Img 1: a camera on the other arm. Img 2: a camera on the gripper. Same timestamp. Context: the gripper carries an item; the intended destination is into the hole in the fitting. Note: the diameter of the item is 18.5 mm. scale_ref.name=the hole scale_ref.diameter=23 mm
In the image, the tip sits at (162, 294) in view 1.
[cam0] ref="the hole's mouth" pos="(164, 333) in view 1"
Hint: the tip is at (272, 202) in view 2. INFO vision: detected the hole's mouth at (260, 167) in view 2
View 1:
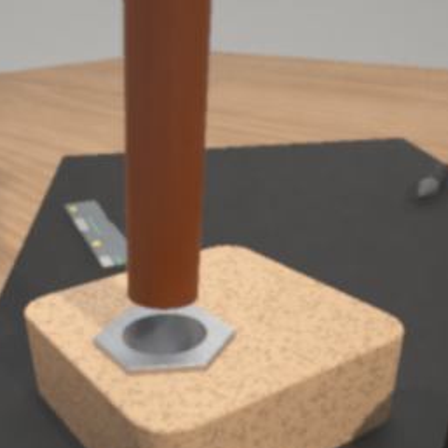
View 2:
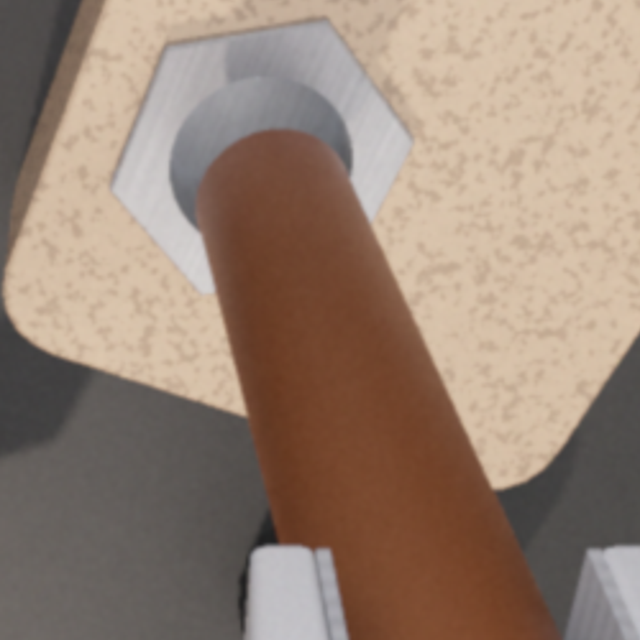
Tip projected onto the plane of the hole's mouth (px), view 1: (164, 332)
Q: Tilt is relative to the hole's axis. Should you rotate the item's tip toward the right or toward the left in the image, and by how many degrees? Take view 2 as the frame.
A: Toward the right, 3°
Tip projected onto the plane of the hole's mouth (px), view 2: (264, 166)
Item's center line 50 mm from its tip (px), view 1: (166, 84)
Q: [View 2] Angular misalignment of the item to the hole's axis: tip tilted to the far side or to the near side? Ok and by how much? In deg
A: Near side, 3°
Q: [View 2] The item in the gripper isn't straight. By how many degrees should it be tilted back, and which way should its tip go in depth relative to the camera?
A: 3°, tip away from the camera
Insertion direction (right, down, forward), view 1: [0.05, 0.85, 0.52]
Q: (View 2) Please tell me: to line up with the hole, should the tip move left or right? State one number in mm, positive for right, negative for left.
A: -0.5
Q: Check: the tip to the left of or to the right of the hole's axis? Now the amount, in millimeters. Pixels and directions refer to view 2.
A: Right, 0.5 mm
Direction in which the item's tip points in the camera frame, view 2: [-0.07, -0.62, 0.78]
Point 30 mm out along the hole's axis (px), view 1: (158, 224)
